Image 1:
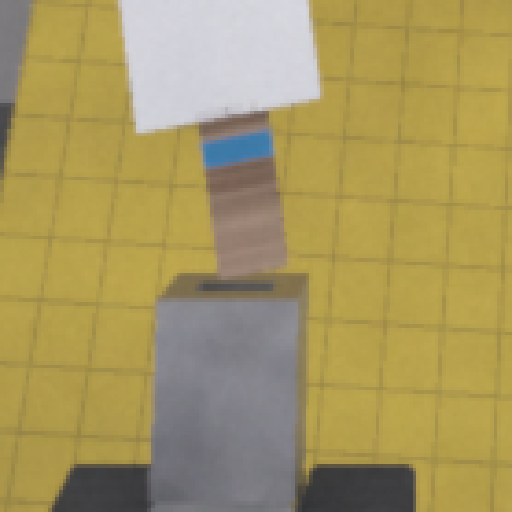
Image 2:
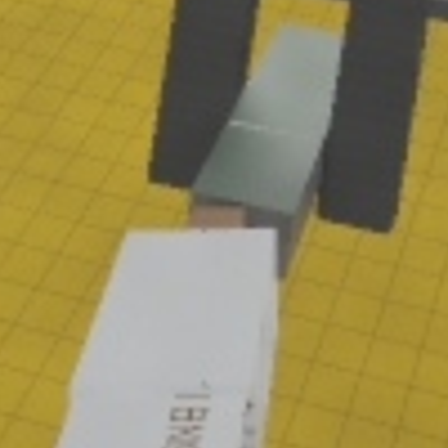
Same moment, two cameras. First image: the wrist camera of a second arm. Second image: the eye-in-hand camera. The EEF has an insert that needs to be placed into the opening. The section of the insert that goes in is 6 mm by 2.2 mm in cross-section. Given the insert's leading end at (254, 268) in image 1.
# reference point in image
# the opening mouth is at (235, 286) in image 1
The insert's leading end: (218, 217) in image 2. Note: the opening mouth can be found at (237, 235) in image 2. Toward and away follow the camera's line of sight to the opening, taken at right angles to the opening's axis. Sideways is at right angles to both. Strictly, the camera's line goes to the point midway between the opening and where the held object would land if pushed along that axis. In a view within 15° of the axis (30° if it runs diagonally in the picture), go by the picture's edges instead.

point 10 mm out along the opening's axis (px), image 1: (239, 169)
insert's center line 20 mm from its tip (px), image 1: (223, 41)
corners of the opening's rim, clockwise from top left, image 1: (201, 281), (276, 281), (271, 291), (194, 291)
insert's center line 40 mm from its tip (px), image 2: (168, 421)
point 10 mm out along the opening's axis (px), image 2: (214, 288)
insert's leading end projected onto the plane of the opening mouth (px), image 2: (223, 206)
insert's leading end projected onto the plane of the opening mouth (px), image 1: (253, 296)
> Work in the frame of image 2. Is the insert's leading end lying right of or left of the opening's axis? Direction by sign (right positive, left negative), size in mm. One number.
-2.9
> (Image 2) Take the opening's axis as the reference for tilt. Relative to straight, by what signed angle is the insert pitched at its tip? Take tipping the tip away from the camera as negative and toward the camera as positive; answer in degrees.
-10°
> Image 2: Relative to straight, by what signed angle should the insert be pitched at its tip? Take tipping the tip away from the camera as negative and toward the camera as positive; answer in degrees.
+10°
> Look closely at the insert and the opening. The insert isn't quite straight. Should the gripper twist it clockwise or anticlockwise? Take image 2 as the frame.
clockwise
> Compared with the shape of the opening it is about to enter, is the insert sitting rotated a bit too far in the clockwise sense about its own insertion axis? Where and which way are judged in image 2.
No
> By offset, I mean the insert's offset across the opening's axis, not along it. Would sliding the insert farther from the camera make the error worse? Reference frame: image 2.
No
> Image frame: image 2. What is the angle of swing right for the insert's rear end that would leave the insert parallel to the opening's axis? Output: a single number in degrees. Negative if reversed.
-6
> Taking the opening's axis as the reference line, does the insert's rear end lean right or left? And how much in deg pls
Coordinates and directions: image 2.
right, 6°
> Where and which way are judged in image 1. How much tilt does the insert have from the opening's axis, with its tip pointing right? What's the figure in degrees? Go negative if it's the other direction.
9
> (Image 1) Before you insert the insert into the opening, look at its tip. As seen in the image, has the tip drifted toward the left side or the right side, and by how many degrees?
The right side, 9 degrees
